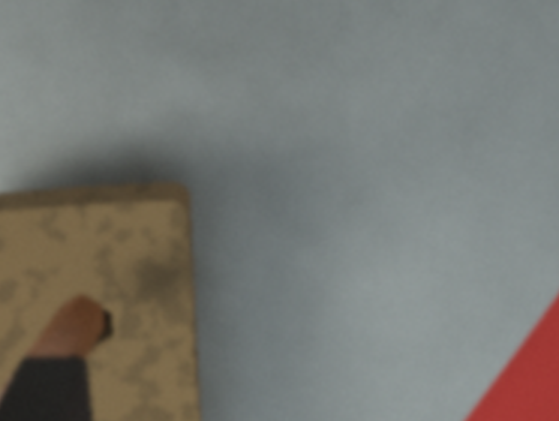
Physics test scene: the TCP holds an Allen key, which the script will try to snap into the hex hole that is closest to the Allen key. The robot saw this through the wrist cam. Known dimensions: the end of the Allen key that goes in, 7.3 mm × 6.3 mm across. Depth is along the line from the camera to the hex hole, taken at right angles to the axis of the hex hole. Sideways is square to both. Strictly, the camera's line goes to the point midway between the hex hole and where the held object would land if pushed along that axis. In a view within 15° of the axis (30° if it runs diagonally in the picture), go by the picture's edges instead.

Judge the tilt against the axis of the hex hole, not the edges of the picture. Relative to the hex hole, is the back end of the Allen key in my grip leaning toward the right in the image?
No
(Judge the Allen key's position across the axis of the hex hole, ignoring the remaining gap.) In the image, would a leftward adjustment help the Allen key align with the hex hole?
No
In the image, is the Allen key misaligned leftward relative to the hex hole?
Yes
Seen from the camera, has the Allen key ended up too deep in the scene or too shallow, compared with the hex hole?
Too shallow
